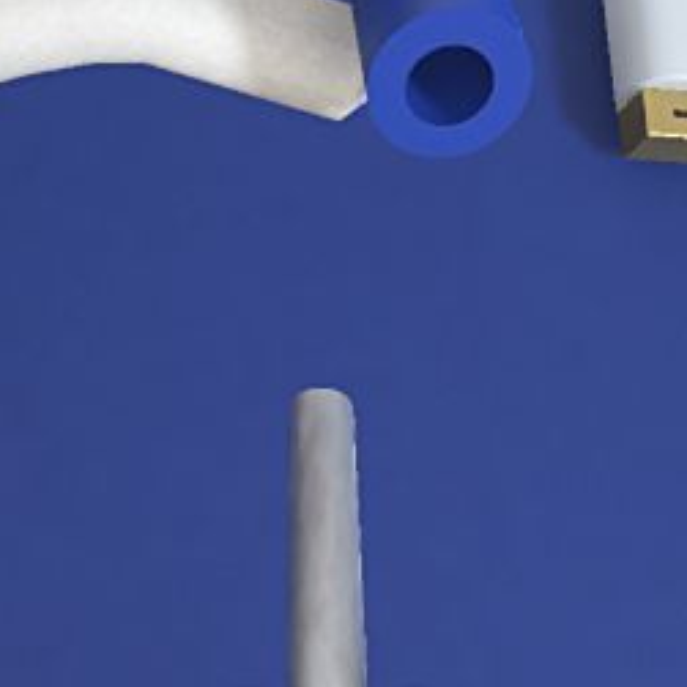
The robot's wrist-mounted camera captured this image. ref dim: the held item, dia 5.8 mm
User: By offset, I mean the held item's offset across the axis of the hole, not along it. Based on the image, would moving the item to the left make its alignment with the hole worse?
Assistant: Yes

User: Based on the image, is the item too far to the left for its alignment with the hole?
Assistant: Yes

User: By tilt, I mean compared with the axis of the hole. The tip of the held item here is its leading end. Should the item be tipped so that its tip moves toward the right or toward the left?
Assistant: Its tip should move toward the left.

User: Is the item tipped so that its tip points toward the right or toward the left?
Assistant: Its tip points toward the right.

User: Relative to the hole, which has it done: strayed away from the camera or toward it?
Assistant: away
